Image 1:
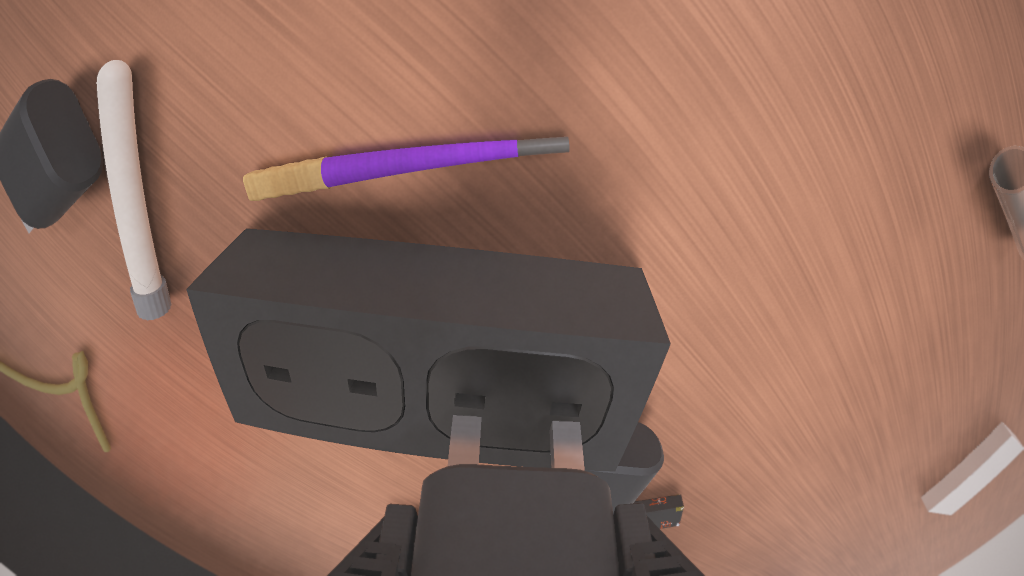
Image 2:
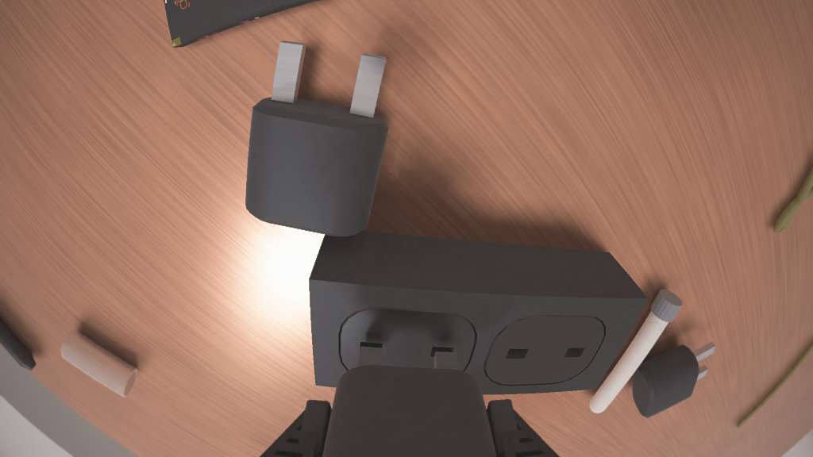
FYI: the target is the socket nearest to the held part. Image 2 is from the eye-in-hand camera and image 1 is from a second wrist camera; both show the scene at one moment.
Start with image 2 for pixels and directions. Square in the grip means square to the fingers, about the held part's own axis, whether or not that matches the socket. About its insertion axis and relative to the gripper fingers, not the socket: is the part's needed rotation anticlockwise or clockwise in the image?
anticlockwise

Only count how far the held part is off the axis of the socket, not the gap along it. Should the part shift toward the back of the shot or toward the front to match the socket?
Toward the back

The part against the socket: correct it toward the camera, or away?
away

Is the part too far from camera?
No

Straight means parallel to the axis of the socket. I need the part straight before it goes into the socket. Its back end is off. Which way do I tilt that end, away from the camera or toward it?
Away from the camera.

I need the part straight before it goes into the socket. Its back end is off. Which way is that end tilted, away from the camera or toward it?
Toward the camera.
